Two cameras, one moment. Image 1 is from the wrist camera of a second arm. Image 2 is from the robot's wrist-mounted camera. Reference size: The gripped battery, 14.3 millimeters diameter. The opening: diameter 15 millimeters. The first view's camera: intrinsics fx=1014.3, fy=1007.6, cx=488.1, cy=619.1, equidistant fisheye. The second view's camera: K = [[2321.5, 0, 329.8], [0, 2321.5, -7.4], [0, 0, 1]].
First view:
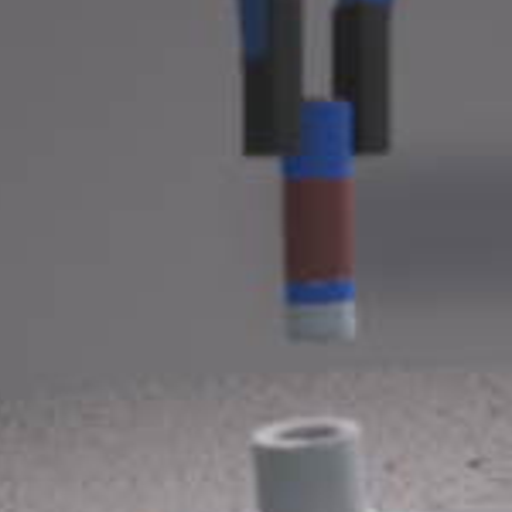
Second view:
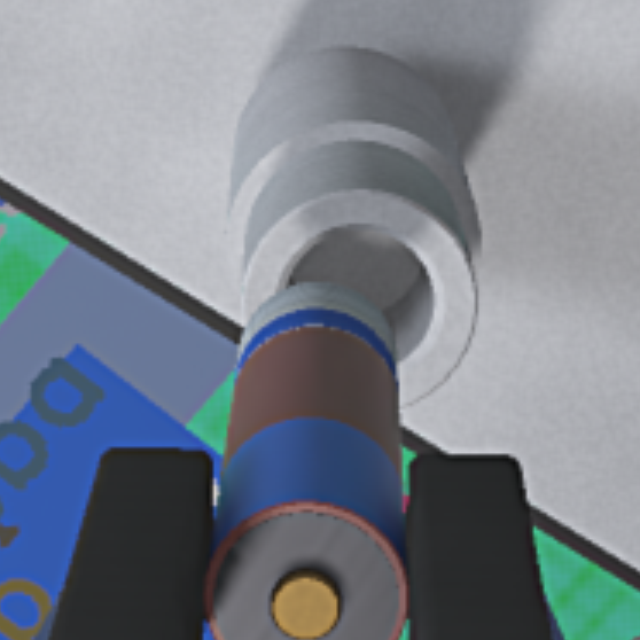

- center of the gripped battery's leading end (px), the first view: (320, 338)
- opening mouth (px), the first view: (305, 431)
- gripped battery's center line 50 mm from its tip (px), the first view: (314, 103)
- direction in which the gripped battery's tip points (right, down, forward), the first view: [0.00, 0.92, 0.40]
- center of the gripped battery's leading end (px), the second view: (317, 356)
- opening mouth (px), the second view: (359, 305)
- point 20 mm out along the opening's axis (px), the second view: (367, 376)
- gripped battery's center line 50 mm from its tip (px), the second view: (306, 600)
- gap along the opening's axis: 19.7 mm
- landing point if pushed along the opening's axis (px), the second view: (314, 288)
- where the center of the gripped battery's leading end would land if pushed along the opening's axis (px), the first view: (327, 428)
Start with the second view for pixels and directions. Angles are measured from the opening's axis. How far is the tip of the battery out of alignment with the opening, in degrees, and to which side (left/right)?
2 degrees, right
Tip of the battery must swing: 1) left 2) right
1
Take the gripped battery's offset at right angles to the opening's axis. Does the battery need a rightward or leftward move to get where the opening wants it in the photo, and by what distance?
Rightward, 4.3 mm
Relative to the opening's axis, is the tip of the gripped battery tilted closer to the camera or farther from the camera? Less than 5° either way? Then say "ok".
ok
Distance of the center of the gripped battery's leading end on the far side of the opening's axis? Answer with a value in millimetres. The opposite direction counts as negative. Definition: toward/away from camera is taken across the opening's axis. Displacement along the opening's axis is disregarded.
-2.1
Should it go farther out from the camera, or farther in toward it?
Farther out from the camera, 2.1 mm.
